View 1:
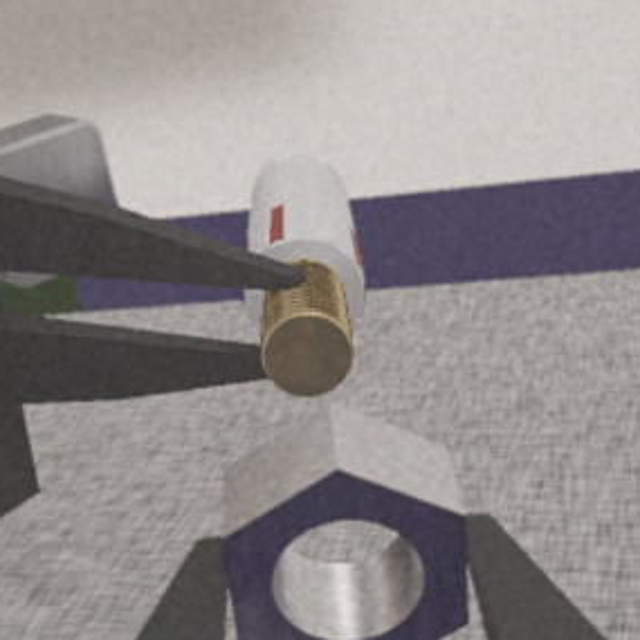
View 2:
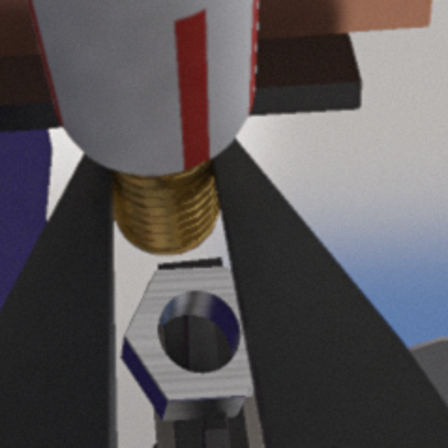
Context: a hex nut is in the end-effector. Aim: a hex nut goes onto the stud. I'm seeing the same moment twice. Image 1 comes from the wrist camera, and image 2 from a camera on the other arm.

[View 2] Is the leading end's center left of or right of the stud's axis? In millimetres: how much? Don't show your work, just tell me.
3.8 mm right

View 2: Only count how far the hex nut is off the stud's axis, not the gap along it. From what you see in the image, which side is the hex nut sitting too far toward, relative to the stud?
The right

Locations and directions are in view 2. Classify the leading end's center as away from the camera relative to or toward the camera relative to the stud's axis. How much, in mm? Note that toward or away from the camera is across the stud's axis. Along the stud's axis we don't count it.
3.1 mm away

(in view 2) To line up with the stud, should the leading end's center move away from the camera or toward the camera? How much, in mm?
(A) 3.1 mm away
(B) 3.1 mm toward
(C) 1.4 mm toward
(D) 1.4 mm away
B
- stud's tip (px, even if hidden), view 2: [165, 207]
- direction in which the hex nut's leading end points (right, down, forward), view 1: [-0.02, -0.48, 0.87]
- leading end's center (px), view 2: [199, 330]
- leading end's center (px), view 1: [339, 508]
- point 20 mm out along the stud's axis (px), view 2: [171, 262]
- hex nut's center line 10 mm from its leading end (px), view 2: [193, 347]
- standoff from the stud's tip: 61.9 mm

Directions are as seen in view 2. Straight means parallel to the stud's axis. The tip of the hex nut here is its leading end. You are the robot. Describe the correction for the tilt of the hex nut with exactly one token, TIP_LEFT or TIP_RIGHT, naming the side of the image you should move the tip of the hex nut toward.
TIP_LEFT
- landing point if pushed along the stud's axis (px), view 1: [323, 332]
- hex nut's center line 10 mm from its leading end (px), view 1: [345, 561]
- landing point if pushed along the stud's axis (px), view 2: [190, 185]
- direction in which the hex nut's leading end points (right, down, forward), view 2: [0.05, -0.60, -0.80]
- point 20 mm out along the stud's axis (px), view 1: [310, 402]
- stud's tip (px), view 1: [307, 356]
